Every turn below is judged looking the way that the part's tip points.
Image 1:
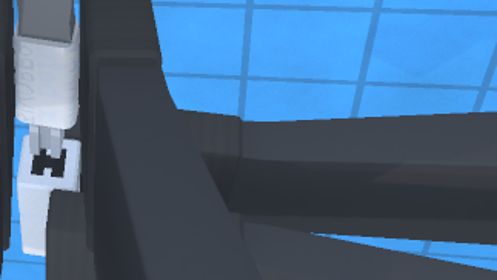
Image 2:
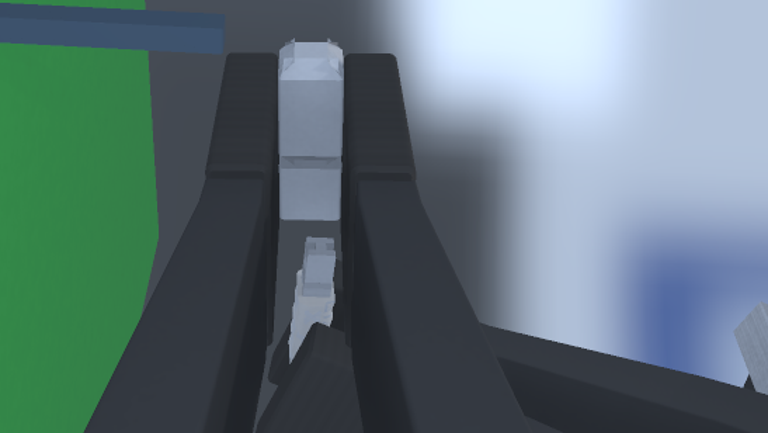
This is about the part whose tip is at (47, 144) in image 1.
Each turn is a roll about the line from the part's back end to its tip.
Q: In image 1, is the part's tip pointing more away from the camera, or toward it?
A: Away
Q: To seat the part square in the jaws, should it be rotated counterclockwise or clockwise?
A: Counterclockwise
